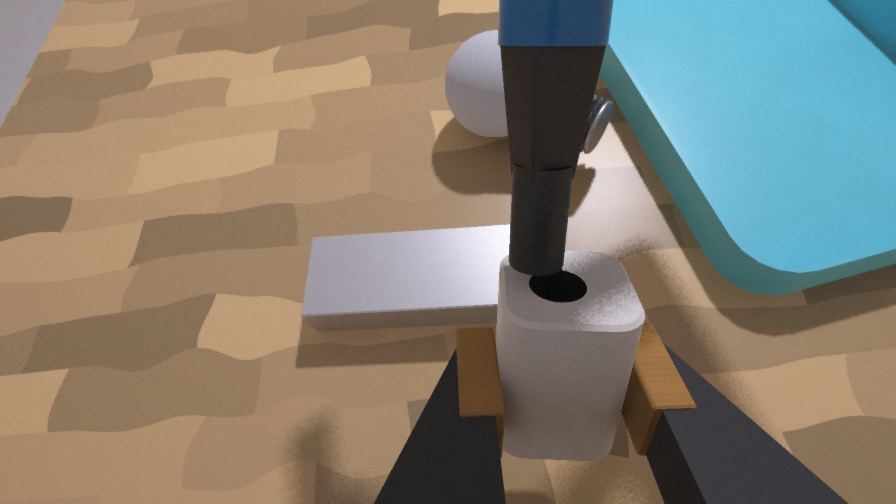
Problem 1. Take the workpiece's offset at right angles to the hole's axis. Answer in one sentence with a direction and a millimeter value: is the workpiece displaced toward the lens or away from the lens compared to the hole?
It is displaced 1 mm away from the lens.

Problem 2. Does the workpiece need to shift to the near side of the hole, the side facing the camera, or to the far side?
near

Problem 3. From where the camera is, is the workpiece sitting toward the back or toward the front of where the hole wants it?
back

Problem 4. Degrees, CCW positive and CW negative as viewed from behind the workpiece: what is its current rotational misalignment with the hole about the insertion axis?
27°

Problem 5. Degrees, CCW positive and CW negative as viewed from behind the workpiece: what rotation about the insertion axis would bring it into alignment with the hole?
-27°

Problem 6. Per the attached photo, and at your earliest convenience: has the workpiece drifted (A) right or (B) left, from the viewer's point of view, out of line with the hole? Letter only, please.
B

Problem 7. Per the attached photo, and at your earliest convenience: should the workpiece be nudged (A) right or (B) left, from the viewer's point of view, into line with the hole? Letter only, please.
A

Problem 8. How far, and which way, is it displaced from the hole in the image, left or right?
6 mm left

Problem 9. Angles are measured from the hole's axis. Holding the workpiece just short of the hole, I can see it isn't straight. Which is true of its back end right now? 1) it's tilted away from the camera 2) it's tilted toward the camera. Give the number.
1

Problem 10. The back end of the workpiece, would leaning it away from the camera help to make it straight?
No

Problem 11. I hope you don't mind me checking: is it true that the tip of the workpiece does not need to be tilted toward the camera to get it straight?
Yes
